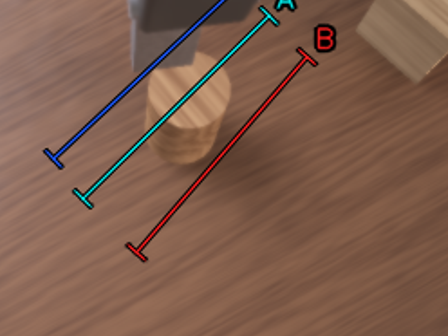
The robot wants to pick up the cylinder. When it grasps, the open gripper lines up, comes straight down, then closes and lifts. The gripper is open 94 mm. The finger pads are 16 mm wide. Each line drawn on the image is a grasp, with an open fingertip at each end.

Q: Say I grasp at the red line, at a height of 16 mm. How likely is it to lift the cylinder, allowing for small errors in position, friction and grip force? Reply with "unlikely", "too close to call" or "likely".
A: unlikely
